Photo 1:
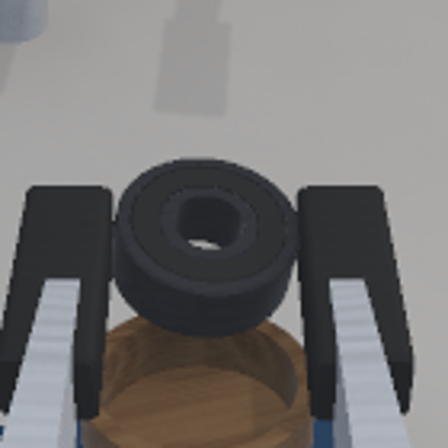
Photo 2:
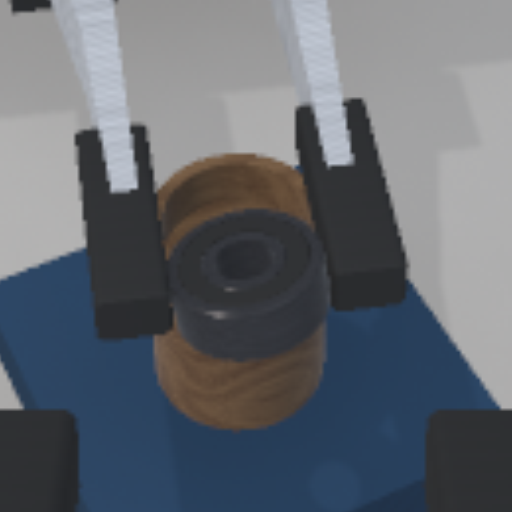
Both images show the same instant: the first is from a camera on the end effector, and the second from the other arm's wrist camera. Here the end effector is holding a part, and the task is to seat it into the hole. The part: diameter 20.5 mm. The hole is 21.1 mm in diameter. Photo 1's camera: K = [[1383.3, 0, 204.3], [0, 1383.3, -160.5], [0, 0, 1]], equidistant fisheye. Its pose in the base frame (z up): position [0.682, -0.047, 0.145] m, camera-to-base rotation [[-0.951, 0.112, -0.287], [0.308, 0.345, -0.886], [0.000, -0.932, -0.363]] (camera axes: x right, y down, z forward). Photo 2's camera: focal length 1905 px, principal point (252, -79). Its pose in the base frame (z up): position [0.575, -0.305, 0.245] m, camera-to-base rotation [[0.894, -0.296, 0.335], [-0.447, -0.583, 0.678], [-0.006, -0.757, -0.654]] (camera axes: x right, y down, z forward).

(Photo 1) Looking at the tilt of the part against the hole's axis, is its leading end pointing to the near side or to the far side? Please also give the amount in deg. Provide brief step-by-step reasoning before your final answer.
Leading end at (200, 266)
10 mm back along its center line: (211, 208)
If it were straight, that would be at (200, 196)
The difference has a component of 10.2 px to the near side
At about 5.36 px/mm, that's 10.2 / 5.36 = 1.9 mm
Its tail end leans asin(1.9 / 10) = 11° that way, so its leading end points to the far side
Final answer: 11° to the far side
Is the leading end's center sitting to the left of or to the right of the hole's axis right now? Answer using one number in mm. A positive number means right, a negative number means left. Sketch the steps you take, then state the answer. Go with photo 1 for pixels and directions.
Leading end at (200, 266), hole at (197, 380)
Gap along the axis ≈ 2.4 mm
Pushed straight in, it lands at (200, 283)
Its miss has a component of 3.4 px right
Scale that way ≈ 9.13 px/mm
Offset = 3.4 / 9.13 = 0.4 mm
Final answer: 0.4
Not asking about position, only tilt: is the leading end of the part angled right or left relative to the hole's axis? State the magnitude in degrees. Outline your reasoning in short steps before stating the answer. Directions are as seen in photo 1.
Leading end at (200, 266)
10 mm back along its center line: (211, 208)
If it were straight, that would be at (200, 196)
The difference has a component of 11.0 px right
At about 9.16 px/mm, that's 11.0 / 9.16 = 1.2 mm
Its tail end leans asin(1.2 / 10) = 7° that way, so its leading end points left
Final answer: 7° left
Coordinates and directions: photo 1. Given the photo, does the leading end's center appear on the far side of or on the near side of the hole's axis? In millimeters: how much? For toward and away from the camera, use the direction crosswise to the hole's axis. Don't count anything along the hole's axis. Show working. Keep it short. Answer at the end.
Photo 1: leading end at (200, 266), hole at (197, 380)
Photo 2: leading end at (253, 304), hole at (237, 221)
Let g be the gap along the axis, d the offset away from photo 1's camera, and s the offset to the right in photo 1
s ≈ 0.4 mm
In photo 1 it looks 13.1 mm out along the axis: 0.72 g + 0.69 d = 13.1
In photo 2 it looks -10.8 mm out along the axis: 0.65 g - 0.76 d - 0.1 s = -10.8
Solving: g = 2.5 mm, d = 16.3 mm
Final answer: 16.3 mm to the far side
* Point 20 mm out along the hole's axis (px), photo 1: (196, 232)
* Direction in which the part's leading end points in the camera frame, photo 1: [-0.12, 0.84, 0.53]
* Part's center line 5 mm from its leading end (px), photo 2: (247, 276)
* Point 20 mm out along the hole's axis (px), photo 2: (235, 121)
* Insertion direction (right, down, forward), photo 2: [0.01, 0.76, 0.65]
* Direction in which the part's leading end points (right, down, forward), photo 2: [0.15, 0.85, 0.51]
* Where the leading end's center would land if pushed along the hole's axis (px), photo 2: (253, 316)
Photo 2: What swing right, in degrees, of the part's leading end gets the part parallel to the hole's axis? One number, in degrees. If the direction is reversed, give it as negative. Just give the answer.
-8
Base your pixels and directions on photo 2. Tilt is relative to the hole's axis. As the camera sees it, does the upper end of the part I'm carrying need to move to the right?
Yes
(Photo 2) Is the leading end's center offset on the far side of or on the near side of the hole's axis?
Near side
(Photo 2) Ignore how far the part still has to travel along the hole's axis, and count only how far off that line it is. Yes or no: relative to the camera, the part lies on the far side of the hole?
No
